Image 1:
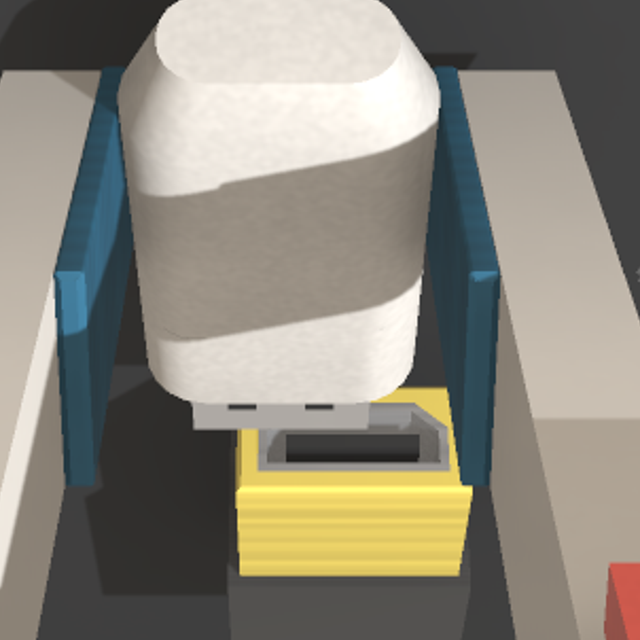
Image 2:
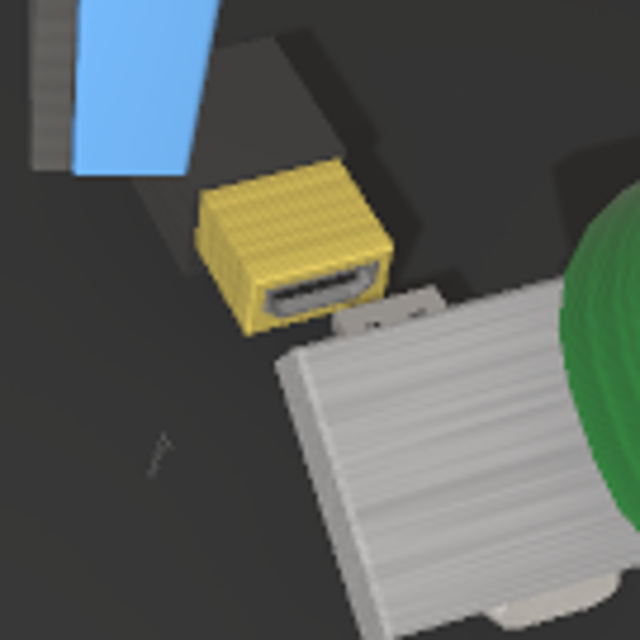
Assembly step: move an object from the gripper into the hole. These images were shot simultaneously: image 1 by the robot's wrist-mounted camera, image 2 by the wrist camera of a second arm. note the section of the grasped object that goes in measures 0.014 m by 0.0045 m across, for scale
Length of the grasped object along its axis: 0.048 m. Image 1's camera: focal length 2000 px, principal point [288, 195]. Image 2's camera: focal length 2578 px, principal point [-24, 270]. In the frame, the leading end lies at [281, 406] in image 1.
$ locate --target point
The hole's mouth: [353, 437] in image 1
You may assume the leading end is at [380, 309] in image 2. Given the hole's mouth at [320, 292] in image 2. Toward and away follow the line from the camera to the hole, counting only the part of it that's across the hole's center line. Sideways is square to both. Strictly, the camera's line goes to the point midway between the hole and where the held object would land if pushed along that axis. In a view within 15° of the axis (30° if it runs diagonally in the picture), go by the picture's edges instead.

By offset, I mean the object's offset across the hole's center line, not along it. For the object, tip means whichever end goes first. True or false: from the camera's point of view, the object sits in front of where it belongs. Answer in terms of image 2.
False
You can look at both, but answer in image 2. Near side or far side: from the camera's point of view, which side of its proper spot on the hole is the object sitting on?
Far side
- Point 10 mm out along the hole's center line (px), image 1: [356, 378]
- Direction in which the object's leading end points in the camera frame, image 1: [0.00, 0.57, 0.82]
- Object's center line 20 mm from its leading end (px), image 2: [452, 424]
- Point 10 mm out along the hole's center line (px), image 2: [354, 347]
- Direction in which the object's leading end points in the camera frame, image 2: [-0.33, -0.69, 0.64]
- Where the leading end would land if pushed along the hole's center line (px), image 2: [363, 281]
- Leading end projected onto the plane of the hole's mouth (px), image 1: [281, 435]
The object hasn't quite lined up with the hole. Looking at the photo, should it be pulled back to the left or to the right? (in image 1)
It should be pulled back to the right.
